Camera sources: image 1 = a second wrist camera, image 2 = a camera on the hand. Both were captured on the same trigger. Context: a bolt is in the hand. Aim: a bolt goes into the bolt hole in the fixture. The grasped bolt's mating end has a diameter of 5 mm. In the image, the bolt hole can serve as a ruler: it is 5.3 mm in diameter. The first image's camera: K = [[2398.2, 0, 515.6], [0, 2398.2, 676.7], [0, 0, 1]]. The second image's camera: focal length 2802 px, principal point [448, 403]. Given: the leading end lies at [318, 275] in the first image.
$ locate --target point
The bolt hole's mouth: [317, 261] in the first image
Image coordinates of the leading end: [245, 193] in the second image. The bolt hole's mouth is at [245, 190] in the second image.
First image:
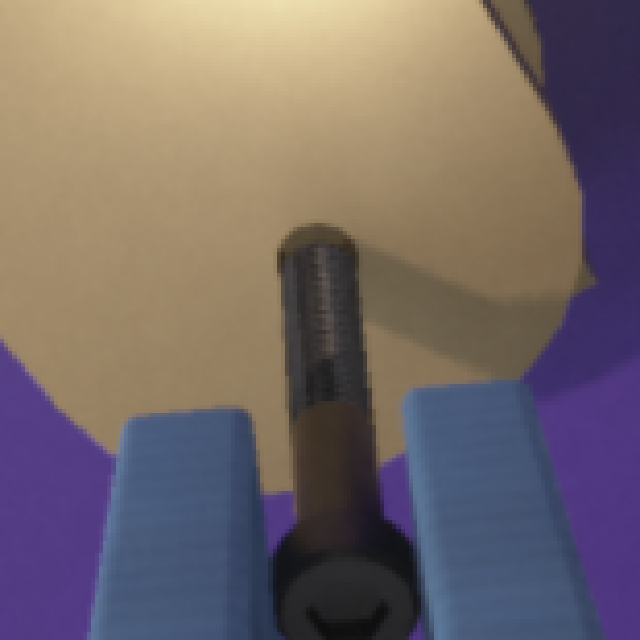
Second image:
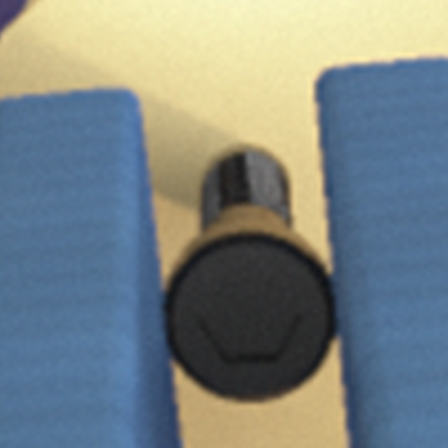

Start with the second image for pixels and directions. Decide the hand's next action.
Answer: It's lined up and straight, so push it straight in.
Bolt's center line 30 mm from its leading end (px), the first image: [342, 552]
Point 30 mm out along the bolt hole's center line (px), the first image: [340, 533]
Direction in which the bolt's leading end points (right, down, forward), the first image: [-0.11, -0.62, 0.78]
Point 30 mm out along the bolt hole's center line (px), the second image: [249, 289]
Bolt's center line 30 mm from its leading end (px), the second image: [249, 296]
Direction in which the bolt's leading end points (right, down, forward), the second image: [-0.08, -0.23, 0.97]
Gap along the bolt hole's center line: 2 mm
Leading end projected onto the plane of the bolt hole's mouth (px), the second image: [245, 189]
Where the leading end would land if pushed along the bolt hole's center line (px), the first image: [317, 262]
